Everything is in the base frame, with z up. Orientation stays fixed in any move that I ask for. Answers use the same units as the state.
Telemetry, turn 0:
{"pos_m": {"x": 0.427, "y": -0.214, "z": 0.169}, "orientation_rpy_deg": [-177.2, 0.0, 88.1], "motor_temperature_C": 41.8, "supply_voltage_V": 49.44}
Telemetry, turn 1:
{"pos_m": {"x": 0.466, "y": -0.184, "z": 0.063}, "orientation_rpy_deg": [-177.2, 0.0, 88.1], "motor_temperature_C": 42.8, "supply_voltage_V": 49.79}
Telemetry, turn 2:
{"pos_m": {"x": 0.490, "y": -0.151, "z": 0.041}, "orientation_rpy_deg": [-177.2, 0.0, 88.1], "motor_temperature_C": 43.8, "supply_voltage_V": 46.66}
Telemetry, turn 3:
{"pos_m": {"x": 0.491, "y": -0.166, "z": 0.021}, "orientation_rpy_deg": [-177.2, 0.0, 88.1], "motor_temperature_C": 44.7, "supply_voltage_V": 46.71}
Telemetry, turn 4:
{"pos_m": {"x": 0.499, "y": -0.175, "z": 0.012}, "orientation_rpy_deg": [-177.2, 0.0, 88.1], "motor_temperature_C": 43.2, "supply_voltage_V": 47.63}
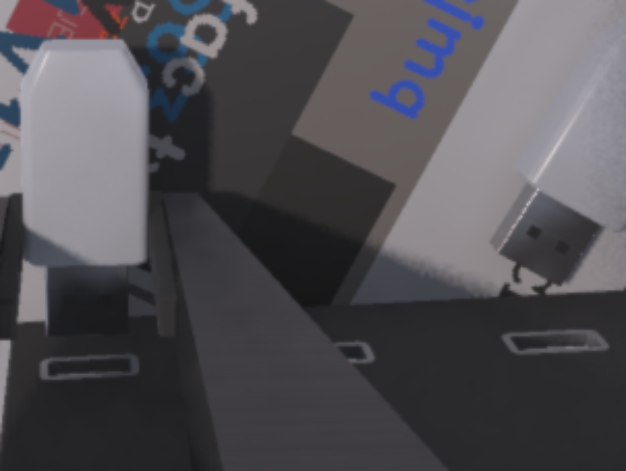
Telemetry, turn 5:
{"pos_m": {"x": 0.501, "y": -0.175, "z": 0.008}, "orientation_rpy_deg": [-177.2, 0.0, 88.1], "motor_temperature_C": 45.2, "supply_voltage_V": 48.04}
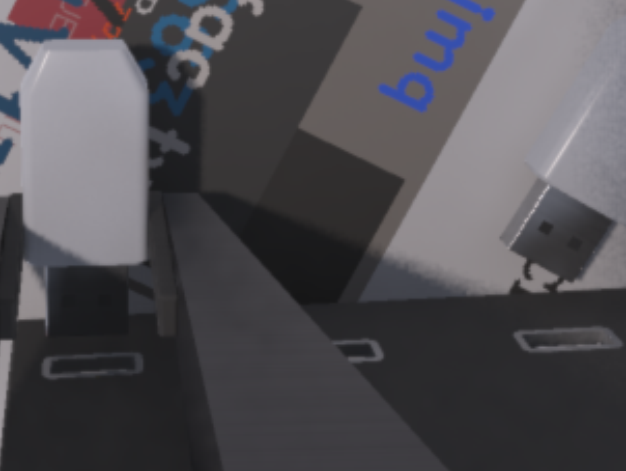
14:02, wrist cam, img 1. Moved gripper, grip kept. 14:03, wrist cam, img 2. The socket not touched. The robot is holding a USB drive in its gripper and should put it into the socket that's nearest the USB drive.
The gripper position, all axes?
{"x": 0.501, "y": -0.175, "z": 0.008}
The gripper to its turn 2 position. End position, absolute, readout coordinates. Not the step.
{"x": 0.490, "y": -0.151, "z": 0.041}
